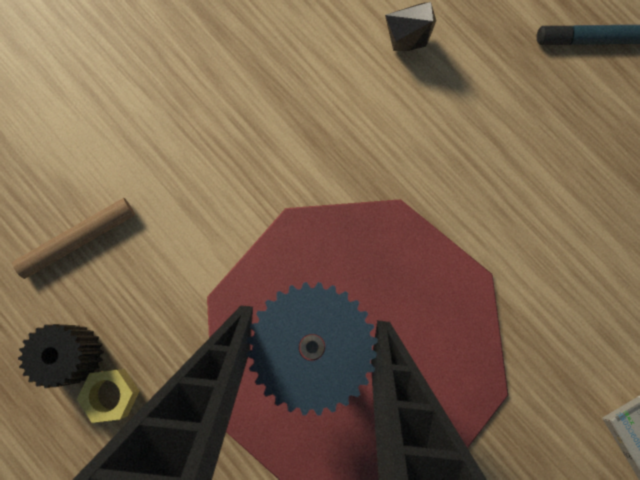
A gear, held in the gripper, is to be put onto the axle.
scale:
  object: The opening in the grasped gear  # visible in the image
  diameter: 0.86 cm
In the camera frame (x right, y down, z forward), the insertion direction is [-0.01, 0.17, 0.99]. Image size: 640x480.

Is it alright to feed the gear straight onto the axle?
Yes. It's lined up and straight, so guide it straight on.
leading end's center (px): (312, 347)
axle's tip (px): (312, 347)
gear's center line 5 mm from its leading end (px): (312, 347)
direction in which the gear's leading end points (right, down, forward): [-0.01, 0.17, 0.99]
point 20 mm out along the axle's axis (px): (312, 347)
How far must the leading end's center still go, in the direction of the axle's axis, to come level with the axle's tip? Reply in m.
Unclear from nearly end-on: about 0.000 to 0.020 m. A side view would settle it.
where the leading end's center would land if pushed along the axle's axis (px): (312, 347)
